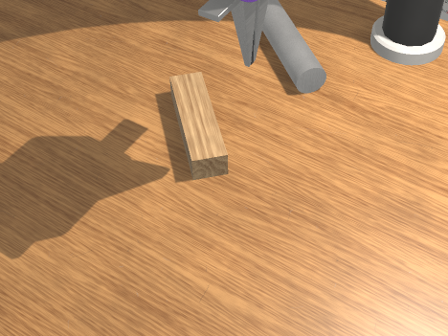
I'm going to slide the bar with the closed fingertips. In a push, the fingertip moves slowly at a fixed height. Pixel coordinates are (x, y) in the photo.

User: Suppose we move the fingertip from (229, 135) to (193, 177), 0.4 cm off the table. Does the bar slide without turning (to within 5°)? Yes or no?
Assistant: No
